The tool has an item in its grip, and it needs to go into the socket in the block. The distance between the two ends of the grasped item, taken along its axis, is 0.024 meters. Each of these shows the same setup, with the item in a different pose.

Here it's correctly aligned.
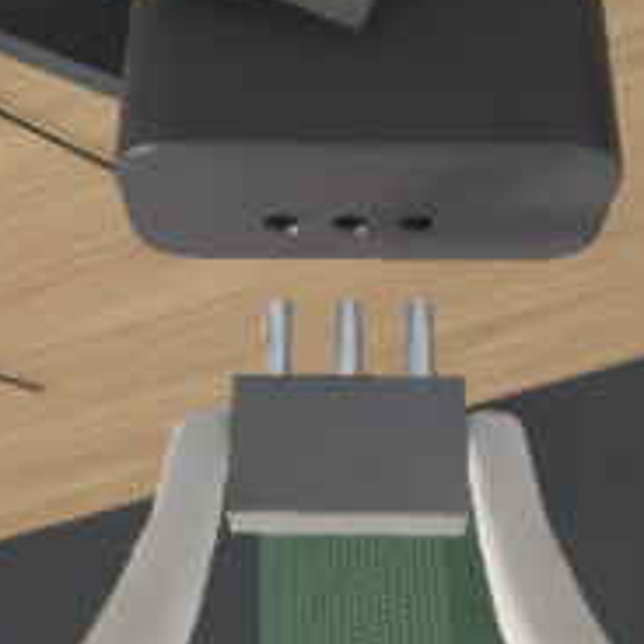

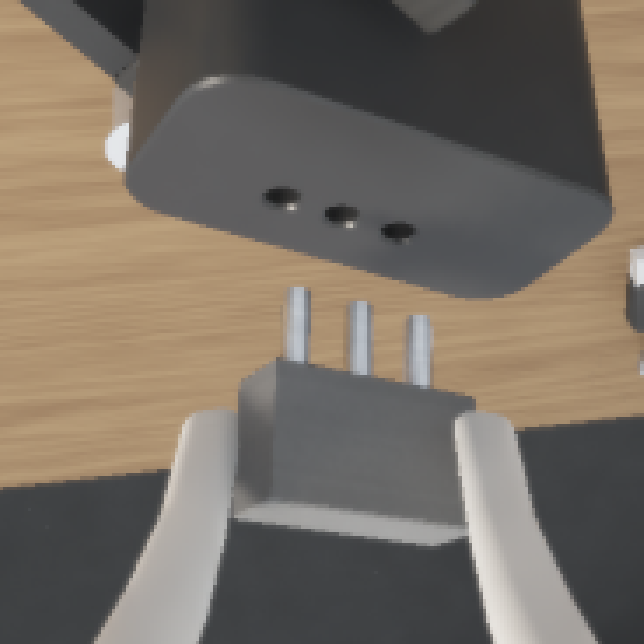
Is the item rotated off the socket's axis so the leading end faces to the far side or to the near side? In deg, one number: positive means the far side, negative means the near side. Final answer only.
-6
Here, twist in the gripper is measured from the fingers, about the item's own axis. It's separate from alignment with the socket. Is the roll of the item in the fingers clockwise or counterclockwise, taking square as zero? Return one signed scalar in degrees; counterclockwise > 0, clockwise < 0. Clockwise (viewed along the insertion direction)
-30
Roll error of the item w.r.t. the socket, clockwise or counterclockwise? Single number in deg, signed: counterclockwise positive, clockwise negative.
-1
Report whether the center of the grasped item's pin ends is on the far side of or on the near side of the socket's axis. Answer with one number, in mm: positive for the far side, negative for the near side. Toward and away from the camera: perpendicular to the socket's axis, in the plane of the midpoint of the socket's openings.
-0.3
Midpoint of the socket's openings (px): (342, 216)
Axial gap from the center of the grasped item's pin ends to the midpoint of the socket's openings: 12.3 mm

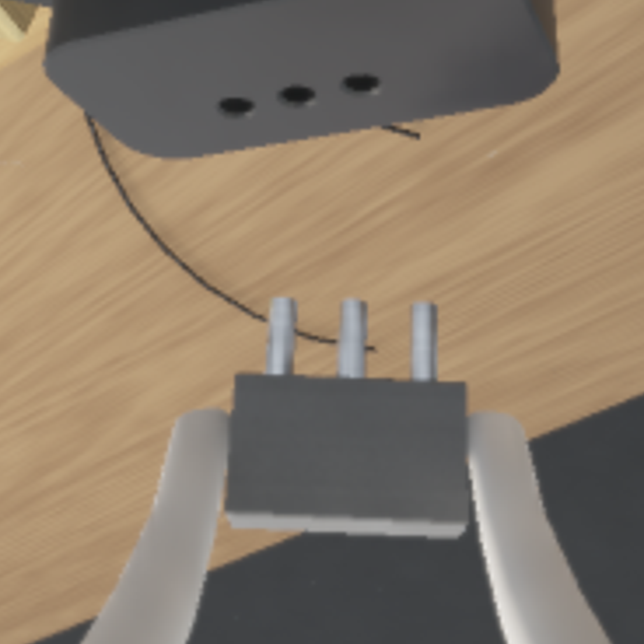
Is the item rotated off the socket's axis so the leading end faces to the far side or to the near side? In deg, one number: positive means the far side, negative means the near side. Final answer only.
-2
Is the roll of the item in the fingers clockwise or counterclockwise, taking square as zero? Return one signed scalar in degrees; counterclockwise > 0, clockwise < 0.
0
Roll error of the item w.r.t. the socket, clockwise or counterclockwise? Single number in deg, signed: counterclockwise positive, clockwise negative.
-21
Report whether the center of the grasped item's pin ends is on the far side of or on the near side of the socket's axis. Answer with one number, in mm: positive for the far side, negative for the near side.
7.6
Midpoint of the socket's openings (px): (298, 97)
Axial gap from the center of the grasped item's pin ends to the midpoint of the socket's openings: 22.6 mm
